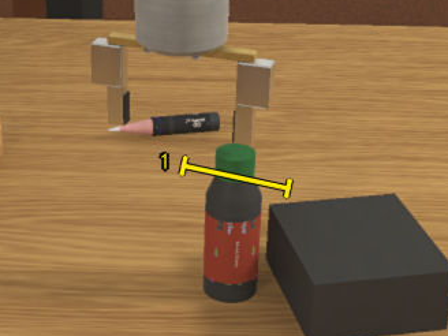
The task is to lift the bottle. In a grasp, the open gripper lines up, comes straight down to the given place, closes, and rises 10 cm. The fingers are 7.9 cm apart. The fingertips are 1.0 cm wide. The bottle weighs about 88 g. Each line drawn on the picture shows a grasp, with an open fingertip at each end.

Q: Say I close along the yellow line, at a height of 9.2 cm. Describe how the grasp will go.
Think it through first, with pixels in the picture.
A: Open fingertips: (183, 165) and (288, 188)
Way in: clear.
The fingers overlap it by 2.1 cm from their tips.
Width at the pads: 2.8 cm
Once gripped, the pads press on it about 10° from head-on.
Weight: about 88 g
Center of mass: (232, 229), 0.2 cm horizontally from the middle of where it's gripped
The pads can hold that.
Answer: It's held firmly, and lifts cleanly.
